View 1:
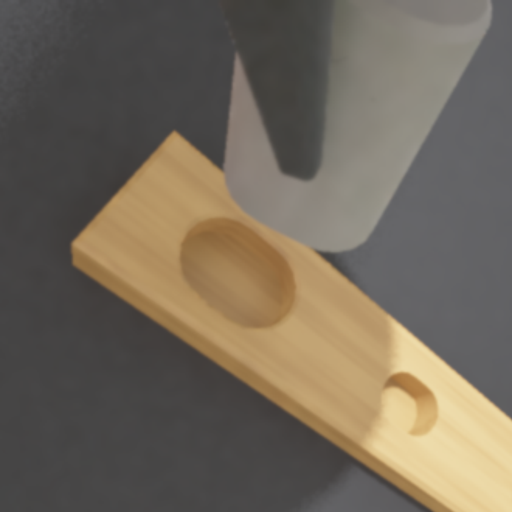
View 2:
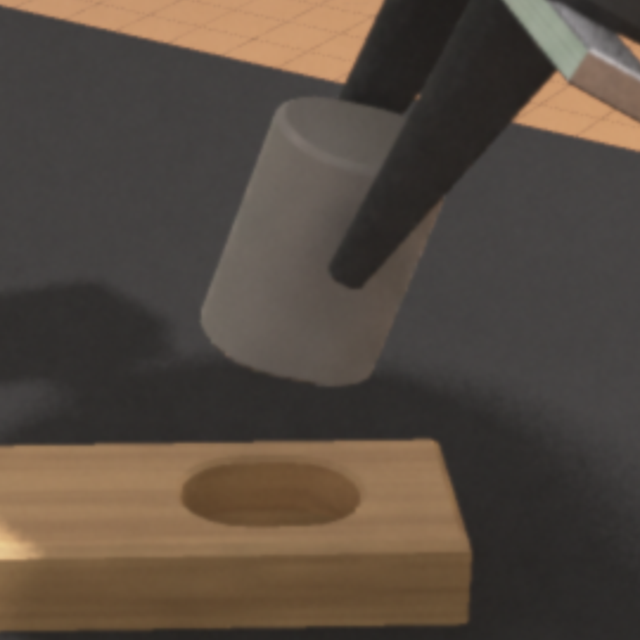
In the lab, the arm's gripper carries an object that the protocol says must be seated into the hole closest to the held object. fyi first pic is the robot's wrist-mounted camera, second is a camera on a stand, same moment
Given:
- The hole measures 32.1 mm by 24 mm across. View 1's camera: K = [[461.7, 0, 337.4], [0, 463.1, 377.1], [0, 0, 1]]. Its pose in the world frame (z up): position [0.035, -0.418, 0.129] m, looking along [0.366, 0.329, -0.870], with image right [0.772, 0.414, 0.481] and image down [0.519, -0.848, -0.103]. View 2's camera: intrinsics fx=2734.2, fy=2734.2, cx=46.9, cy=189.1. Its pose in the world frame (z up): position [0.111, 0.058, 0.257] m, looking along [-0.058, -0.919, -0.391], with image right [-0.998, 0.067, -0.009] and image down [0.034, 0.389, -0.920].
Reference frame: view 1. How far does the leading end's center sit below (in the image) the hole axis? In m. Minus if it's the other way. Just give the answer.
-0.006
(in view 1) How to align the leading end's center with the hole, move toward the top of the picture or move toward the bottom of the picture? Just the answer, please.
down
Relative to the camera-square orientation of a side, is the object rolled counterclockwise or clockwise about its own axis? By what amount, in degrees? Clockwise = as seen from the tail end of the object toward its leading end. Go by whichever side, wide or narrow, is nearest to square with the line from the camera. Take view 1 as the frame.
clockwise, 8°
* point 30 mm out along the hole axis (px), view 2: x=274, y=339
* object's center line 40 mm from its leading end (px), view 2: x=362, y=149
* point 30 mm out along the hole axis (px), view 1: x=287, y=227
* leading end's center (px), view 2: x=285, y=345
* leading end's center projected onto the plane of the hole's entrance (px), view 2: x=280, y=507
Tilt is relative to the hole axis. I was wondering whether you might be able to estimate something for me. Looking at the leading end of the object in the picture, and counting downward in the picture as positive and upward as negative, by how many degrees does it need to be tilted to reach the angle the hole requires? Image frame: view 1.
-14°
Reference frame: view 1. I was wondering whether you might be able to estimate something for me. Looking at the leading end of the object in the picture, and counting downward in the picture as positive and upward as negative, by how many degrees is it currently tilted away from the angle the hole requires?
+14°
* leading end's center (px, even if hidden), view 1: x=301, y=197
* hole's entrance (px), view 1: x=242, y=272
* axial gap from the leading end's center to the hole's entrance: 0.032 m
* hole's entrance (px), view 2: x=270, y=490
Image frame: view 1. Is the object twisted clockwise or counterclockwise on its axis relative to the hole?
counterclockwise
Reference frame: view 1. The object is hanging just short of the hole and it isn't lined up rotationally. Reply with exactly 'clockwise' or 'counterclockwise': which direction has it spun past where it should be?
counterclockwise
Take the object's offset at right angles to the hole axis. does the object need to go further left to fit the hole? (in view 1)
yes
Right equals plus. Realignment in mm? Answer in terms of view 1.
-2 mm
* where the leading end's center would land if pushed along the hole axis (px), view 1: x=251, y=251
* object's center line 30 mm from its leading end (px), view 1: x=349, y=50
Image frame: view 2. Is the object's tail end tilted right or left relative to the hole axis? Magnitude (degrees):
right, 17°
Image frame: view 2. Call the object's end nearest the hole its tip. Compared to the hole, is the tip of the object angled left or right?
Left.
